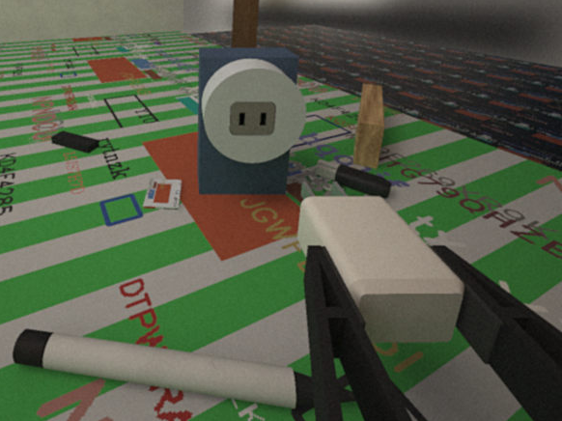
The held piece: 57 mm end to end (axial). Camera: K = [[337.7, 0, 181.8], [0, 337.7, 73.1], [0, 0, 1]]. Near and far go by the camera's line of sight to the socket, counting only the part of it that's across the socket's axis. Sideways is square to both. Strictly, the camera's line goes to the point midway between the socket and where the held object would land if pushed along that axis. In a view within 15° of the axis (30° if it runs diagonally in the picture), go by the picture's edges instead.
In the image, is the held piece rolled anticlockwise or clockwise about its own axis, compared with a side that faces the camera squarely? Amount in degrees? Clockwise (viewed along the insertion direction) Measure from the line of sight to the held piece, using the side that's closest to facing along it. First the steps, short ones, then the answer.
Across its tip, its midline runs from (301, 187) to (334, 187)
Square to the camera, that would run from (303, 196) to (333, 179)
So it's rolled about 35° clockwise
Answer: clockwise, 35 deg
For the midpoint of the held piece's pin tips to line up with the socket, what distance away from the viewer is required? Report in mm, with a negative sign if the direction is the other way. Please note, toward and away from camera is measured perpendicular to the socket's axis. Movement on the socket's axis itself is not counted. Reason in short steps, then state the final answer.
Tip at (318, 187), socket at (252, 118)
Gap along the axis ≈ 63.5 mm
Pushed straight in, it lands at (277, 124)
Its miss has a component of 16.0 px away from the viewer
Scale that way ≈ 1.52 px/mm
Offset = 16.0 / 1.52 = 10.5 mm
Answer: -10.5
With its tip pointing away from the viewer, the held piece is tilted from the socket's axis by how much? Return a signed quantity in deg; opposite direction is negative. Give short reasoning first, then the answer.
If it were straight, the held piece would be seen about 40° from end-on
It's seen about 39° from end-on
Its rear end leans 40 - 39 = 1° toward the viewer, so its tip points away from the viewer
Answer: 1
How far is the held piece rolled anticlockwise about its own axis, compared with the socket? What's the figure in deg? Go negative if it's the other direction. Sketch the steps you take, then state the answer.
Across its tip, its midline runs from (301, 187) to (334, 187)
Matched to the socket, that would run from (301, 187) to (334, 187)
So it's rolled about 0°
Answer: 0
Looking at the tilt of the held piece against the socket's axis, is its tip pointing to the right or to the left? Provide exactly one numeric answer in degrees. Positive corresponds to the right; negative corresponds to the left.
-1
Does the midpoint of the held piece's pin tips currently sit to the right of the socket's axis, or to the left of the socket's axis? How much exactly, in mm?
right, 11.3 mm
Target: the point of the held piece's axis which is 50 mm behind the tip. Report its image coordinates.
(389, 292)
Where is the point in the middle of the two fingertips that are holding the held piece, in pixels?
(373, 263)
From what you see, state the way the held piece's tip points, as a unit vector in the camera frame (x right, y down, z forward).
[-0.01, -0.26, 0.97]
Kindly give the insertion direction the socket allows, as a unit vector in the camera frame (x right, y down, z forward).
[0.00, -0.28, 0.96]
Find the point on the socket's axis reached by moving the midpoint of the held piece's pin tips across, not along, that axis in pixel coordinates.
(283, 180)
